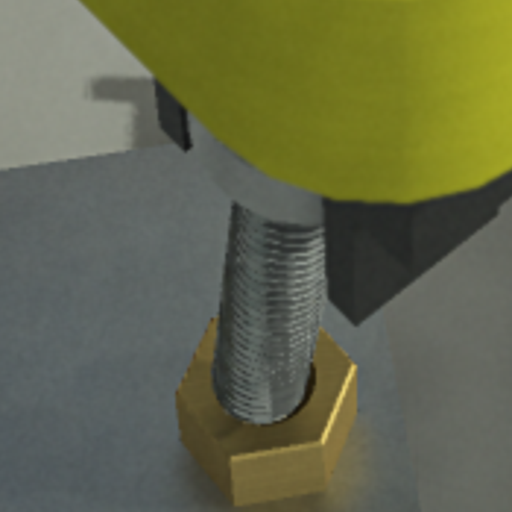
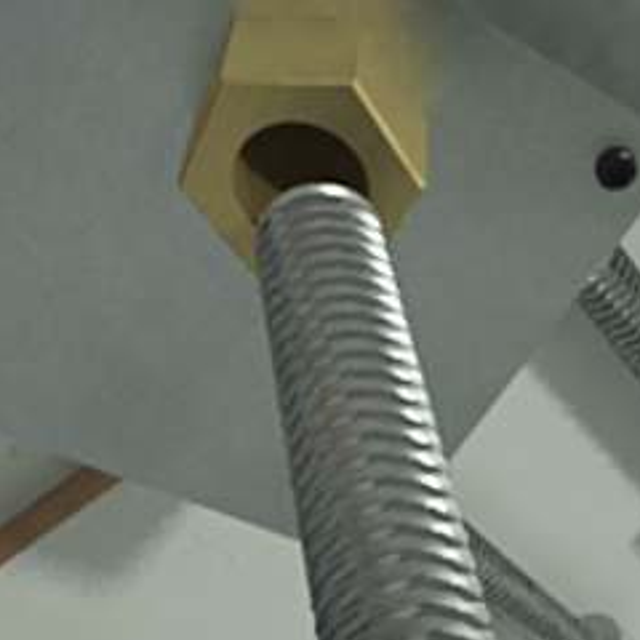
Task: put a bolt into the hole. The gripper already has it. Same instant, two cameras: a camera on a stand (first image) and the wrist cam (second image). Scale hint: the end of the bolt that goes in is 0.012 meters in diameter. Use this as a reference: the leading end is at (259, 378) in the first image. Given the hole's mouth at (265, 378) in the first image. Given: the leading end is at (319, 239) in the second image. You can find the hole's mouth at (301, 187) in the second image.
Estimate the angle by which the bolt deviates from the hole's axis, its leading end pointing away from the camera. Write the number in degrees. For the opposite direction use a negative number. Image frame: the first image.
+10
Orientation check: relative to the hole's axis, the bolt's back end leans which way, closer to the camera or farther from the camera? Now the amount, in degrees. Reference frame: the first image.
10 deg closer
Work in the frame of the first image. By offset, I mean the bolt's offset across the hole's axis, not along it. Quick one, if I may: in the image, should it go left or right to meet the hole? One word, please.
right
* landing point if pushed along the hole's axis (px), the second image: (323, 209)
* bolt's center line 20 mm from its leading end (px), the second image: (350, 385)
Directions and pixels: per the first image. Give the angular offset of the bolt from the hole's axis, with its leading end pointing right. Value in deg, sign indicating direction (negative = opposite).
-6
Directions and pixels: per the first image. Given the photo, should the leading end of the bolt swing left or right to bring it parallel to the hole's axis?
right
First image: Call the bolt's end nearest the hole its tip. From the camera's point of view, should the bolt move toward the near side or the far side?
Toward the far side.
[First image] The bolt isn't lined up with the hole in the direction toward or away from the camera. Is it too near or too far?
Too near
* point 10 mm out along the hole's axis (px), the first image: (262, 335)
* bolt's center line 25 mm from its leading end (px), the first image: (273, 295)
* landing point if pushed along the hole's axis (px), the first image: (260, 399)
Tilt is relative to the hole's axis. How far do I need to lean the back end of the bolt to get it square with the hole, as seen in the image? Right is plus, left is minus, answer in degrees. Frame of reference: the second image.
-11°
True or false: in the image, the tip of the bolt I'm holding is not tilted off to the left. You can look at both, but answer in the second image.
False
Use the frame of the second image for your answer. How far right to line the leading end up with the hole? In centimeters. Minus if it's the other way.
-0.2
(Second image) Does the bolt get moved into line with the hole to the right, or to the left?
left
